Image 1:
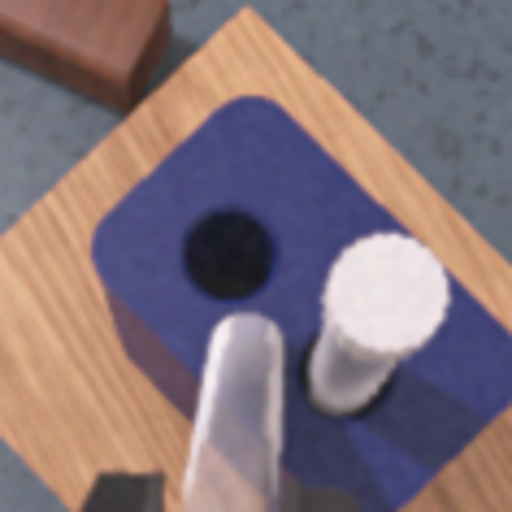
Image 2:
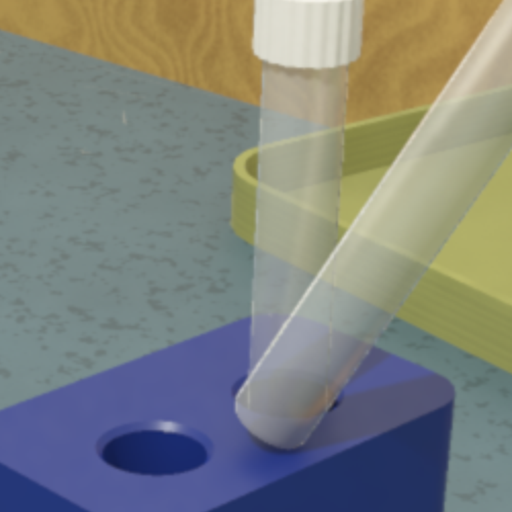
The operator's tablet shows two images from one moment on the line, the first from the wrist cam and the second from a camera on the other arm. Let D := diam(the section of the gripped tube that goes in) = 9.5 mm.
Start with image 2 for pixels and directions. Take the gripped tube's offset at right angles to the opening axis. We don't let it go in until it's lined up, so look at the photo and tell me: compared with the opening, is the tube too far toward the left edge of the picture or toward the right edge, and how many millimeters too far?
Toward the right edge, 12.8 mm

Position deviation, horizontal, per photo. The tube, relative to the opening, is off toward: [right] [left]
Right

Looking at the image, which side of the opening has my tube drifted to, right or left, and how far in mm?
Right, 12.8 mm

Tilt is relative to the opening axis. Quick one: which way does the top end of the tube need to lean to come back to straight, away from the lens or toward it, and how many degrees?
Away from the lens, 2.9°

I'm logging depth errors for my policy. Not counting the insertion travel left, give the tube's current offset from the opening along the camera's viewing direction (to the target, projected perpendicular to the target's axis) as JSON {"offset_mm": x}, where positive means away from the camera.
{"offset_mm": 2.6}

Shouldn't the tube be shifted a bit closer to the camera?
Yes

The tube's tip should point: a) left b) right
b

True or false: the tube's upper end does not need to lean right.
true
